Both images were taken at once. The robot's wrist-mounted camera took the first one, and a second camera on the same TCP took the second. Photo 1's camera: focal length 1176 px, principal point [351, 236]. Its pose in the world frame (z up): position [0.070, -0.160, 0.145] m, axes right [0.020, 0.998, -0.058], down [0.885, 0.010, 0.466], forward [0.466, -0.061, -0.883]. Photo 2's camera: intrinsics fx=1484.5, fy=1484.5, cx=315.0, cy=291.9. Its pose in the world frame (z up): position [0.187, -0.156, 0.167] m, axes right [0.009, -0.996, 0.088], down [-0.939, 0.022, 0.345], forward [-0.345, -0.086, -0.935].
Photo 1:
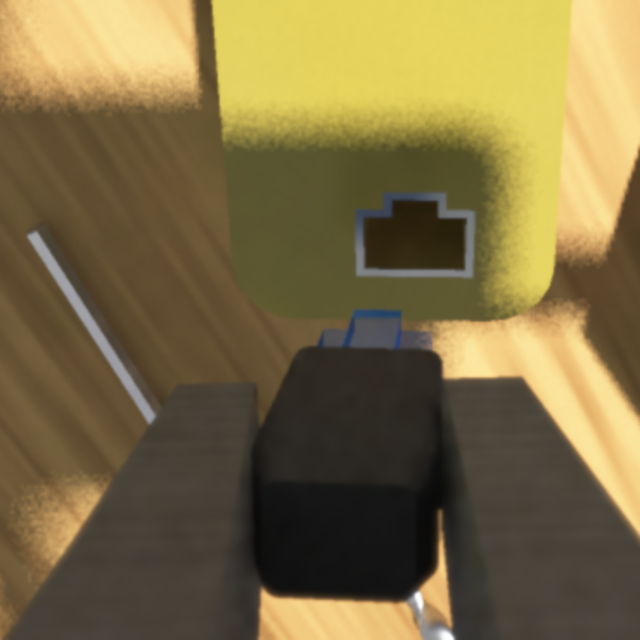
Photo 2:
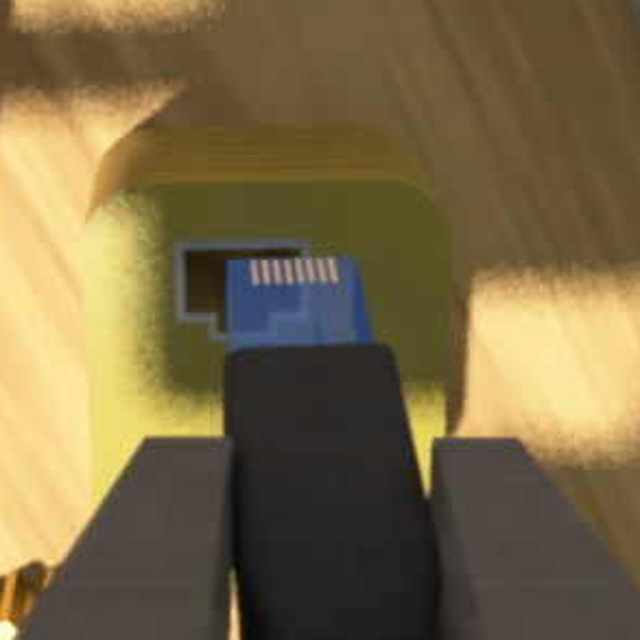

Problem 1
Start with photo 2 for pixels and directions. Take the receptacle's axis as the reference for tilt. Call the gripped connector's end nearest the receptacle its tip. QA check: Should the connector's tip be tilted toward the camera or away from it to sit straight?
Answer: The tip should be tilted 17° away from the camera.
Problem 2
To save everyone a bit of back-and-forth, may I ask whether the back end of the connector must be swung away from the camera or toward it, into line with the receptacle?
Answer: Toward
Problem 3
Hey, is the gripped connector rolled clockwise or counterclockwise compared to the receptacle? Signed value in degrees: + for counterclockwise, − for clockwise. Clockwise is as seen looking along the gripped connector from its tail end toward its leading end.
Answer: 0
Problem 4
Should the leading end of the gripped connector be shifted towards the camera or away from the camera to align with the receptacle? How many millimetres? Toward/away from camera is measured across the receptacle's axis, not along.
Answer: away, 4.7 mm
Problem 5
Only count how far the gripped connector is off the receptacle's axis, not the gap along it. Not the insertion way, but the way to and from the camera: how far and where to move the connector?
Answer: 4.7 mm farther from the camera
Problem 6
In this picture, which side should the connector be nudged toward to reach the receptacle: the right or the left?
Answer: It should be nudged toward the left.
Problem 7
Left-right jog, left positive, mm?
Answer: 4.5 mm
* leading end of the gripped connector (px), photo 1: [378, 359]
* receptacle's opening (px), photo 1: [414, 243]
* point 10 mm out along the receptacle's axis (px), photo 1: [413, 286]
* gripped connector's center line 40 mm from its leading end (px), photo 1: [343, 513]
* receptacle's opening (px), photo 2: [242, 280]
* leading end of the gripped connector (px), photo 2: [290, 285]
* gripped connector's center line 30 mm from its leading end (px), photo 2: [326, 525]
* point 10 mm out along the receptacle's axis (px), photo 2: [247, 315]
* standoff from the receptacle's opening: 16.4 mm
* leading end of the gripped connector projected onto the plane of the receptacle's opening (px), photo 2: [278, 230]
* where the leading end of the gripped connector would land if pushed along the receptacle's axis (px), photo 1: [383, 282]
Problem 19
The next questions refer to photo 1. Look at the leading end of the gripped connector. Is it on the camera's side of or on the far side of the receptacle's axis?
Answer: far side
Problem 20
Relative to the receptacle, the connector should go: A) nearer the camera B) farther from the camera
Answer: A
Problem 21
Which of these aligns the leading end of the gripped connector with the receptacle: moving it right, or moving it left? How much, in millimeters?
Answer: right, 3.5 mm
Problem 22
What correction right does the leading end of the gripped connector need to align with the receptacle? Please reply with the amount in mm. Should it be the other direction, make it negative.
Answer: 3.5
